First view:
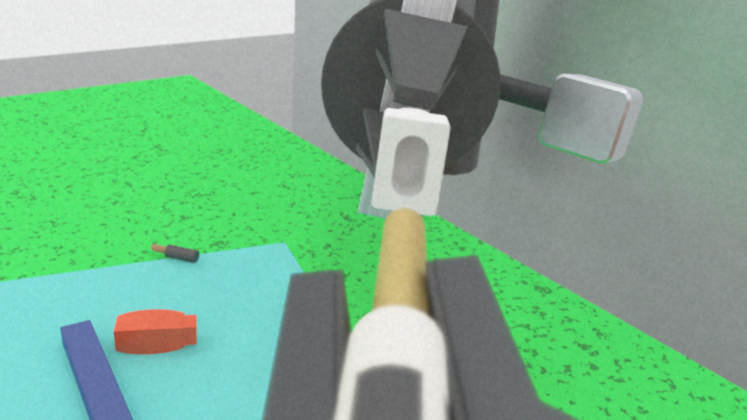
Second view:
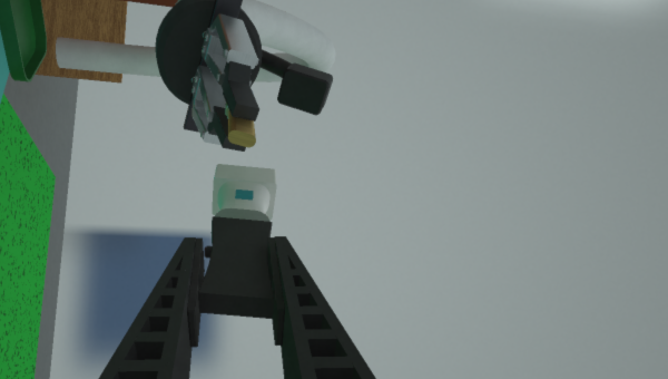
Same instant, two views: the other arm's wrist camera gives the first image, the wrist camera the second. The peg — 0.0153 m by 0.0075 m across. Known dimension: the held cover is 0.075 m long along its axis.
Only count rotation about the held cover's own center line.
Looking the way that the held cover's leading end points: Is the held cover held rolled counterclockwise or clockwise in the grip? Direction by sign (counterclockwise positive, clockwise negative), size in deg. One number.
-4.6
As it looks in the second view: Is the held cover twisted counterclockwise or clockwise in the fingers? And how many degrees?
clockwise, 4.6°
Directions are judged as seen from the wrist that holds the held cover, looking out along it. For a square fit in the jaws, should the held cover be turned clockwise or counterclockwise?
counterclockwise
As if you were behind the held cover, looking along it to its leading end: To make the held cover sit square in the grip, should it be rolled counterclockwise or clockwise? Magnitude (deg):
counterclockwise, 4.6°
